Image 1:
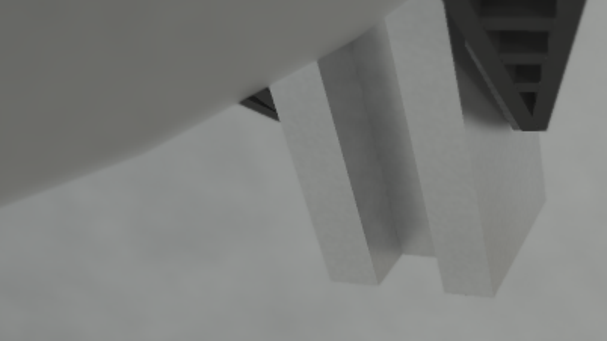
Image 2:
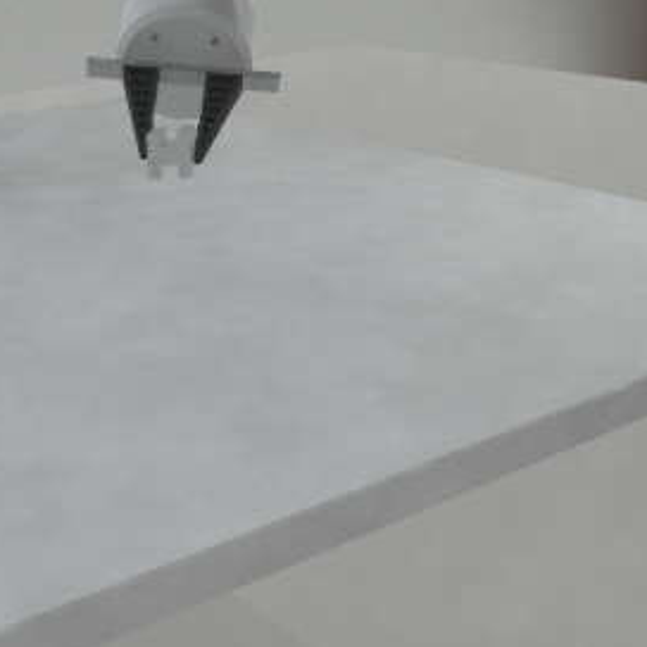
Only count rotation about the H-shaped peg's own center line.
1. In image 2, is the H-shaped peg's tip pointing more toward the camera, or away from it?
Toward
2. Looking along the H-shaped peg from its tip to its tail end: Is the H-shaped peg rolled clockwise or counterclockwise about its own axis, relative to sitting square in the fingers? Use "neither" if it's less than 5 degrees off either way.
Counterclockwise
